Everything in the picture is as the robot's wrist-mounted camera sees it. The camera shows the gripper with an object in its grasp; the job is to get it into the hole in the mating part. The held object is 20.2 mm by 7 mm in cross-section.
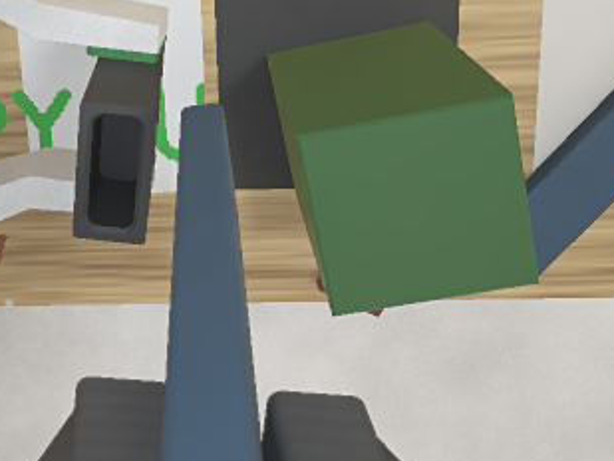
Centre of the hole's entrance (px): (113, 174)
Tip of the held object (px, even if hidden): (209, 161)
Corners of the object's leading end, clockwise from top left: (183, 108), (219, 104), (234, 212), (199, 215)
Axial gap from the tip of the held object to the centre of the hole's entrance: 9.4 mm
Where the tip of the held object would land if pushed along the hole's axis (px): (208, 138)
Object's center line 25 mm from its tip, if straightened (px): (212, 238)
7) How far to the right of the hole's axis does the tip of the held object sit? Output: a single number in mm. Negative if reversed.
16.2
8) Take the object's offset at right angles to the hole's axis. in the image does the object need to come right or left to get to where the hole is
left
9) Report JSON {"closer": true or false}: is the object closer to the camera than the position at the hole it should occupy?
{"closer": true}
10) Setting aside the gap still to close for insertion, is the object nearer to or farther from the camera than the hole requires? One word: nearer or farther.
nearer
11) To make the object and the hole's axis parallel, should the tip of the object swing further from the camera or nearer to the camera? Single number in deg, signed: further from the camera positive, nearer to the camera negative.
-1
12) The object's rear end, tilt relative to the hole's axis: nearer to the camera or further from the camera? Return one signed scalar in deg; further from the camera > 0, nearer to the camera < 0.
-1
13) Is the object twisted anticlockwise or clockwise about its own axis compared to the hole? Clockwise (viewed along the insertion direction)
Anticlockwise
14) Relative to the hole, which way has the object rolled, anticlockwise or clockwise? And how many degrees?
13 deg anticlockwise
